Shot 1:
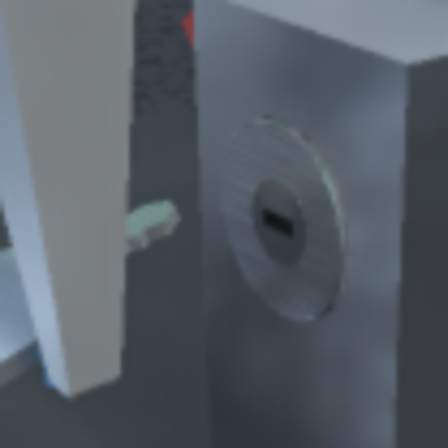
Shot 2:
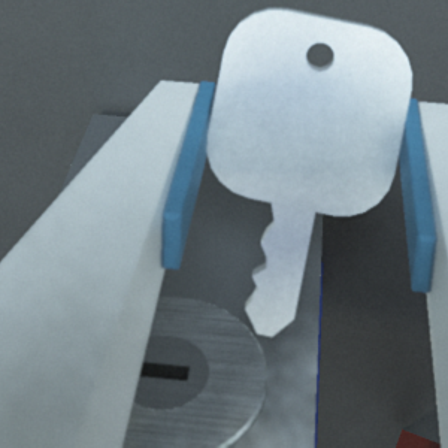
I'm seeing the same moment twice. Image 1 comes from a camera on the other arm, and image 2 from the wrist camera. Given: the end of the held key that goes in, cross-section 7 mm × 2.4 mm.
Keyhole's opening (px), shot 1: (278, 223)
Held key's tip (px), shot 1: (174, 209)
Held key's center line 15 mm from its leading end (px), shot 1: (89, 261)
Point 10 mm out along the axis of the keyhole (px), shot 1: (222, 239)
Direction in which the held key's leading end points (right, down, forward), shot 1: [0.81, -0.56, 0.20]
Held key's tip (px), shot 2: (264, 331)
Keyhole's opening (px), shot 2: (163, 371)
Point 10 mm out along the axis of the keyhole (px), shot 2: (164, 316)
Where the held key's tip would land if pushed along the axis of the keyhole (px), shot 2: (262, 380)
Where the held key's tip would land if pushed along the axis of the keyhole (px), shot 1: (222, 196)

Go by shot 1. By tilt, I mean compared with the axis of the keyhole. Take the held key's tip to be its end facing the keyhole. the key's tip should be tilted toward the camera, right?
no

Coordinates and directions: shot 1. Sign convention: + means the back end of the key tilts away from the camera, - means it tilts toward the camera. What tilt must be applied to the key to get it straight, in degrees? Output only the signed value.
-15.9

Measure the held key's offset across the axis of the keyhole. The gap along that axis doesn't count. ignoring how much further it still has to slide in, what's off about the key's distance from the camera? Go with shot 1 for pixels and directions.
it's too far

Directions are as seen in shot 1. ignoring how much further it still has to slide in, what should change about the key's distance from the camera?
make it closer

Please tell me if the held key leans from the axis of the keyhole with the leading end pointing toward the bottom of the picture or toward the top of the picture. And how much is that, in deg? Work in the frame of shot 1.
15.2° up

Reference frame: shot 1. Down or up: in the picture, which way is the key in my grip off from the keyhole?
up

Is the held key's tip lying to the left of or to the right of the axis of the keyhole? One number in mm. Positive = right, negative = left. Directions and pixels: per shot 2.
14.0

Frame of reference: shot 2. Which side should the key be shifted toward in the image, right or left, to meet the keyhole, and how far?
Left, 14.0 mm
